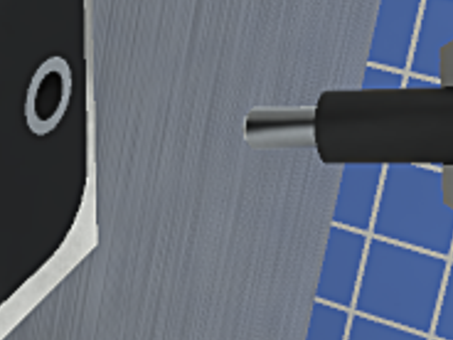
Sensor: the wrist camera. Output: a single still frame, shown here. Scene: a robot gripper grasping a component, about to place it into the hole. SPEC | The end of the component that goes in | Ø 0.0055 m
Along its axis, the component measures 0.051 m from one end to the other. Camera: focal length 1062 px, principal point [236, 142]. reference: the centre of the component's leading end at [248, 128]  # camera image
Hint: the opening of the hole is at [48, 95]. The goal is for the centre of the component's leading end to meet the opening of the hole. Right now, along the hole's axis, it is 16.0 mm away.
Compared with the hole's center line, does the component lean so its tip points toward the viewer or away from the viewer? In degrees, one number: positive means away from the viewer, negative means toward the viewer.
6
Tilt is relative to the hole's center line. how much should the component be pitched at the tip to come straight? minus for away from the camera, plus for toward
+6°
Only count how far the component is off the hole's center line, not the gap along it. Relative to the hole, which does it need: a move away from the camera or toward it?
toward
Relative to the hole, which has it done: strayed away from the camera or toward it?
away
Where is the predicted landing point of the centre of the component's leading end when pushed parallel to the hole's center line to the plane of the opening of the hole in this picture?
[143, 99]
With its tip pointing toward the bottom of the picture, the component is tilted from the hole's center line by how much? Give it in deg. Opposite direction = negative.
15
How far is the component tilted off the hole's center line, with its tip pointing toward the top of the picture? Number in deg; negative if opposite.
-15
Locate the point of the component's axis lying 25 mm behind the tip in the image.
[434, 125]
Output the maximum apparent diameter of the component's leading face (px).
29 px
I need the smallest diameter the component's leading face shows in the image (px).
12 px
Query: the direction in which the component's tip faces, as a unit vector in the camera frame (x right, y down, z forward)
[-0.91, 0.01, 0.42]
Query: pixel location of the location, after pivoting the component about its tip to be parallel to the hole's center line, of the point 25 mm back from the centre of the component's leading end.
[431, 179]
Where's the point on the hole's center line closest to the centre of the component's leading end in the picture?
[171, 130]
